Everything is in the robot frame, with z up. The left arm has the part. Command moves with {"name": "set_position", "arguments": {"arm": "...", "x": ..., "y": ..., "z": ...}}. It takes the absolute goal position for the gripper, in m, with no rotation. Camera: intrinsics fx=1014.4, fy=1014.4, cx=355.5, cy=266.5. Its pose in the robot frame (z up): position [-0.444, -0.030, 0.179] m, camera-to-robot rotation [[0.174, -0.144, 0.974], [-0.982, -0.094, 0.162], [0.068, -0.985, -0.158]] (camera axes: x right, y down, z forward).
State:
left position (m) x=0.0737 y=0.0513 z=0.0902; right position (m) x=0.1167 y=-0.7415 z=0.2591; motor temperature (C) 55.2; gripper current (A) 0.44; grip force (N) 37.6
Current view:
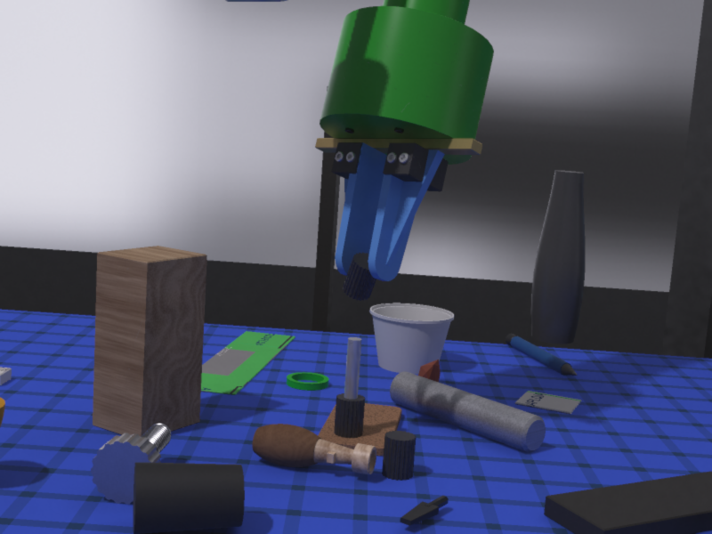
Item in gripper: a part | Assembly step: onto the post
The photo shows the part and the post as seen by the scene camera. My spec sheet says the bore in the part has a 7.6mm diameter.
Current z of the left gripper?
0.0902
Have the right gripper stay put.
{"name": "set_position", "arguments": {"arm": "right", "x": 0.1167, "y": -0.7415, "z": 0.2591}}
